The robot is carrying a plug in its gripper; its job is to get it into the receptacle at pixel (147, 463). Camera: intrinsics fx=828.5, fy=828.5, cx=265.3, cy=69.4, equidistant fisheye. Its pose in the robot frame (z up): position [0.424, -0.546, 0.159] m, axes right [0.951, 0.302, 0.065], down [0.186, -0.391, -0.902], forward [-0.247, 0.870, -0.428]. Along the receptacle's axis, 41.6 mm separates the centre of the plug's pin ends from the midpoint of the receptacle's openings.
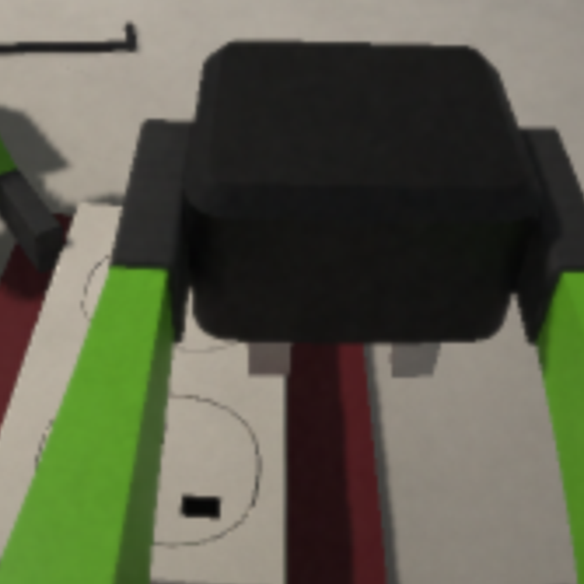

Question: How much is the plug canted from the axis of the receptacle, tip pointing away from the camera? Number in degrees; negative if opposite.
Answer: 7.9
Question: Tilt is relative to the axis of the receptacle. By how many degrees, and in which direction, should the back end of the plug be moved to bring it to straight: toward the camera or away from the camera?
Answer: 7.9°, away from the camera
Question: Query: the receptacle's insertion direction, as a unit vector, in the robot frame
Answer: [0.00, 0.00, -1.00]
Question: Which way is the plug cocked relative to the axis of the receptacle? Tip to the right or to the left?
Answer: Right
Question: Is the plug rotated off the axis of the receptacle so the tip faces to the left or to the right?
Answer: Right
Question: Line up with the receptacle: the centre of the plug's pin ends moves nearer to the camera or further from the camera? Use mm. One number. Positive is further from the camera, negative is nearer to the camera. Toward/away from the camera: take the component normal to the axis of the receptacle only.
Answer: 0
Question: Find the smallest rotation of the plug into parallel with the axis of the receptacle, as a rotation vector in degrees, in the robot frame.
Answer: [-8, 0, 0]
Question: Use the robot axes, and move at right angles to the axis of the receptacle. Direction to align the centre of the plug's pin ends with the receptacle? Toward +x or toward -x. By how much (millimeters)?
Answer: 31 mm -x
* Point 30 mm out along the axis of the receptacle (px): (142, 358)
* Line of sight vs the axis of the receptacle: 37.3°
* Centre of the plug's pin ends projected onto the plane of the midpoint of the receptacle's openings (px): (311, 474)
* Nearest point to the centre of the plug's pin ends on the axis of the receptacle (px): (141, 308)
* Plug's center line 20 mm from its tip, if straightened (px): (353, 223)
